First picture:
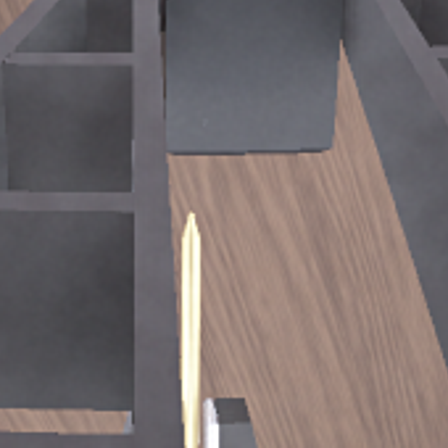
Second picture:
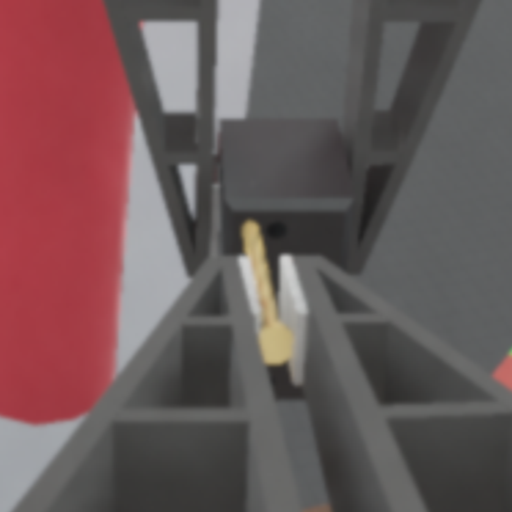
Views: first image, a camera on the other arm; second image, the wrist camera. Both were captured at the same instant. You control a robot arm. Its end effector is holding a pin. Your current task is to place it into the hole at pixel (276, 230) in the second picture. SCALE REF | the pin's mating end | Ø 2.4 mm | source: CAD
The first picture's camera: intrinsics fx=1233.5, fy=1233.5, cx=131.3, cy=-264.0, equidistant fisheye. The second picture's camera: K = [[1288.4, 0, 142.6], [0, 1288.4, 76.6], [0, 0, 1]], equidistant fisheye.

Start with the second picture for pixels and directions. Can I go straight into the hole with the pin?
No. Swing the pin's rear end 3 degrees left and 18 degrees away from the camera, pivoting on its tip. Move the pin 0.0044 m right and 0.0079 m away from the camera. Then slide it straight in.
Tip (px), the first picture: [191, 212]
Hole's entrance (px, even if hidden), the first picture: [230, 139]
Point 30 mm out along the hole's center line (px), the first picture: [223, 316]
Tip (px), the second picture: [248, 222]
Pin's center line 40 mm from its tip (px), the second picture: [270, 326]
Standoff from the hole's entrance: 0.0069 m
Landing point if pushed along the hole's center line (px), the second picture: [246, 196]
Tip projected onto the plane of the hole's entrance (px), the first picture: [192, 167]
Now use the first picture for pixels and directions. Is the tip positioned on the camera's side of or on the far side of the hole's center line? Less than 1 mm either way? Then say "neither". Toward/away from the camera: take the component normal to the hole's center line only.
Camera's side
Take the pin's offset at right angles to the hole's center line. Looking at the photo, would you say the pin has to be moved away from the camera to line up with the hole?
Yes
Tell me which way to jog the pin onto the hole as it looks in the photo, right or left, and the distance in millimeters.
Right, 4.8 millimeters
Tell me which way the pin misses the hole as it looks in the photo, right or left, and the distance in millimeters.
Left, 4.8 millimeters
